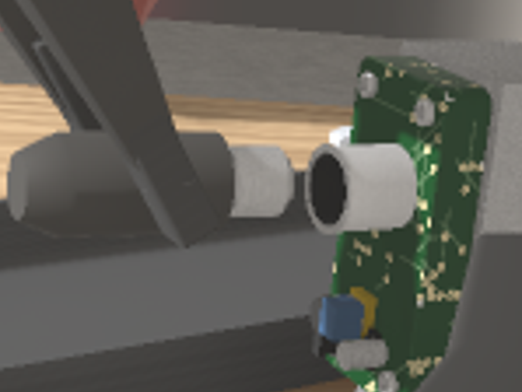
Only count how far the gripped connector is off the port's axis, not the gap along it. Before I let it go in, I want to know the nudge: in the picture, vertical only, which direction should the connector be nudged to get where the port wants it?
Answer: Down
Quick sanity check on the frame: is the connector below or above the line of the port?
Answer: Above
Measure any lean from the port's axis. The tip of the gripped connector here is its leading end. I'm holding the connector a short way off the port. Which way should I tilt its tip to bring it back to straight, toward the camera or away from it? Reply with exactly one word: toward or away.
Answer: away
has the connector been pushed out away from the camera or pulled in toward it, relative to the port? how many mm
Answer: pushed out away from the camera, 2.8 mm
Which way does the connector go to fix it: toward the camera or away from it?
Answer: Toward the camera, 2.8 mm.
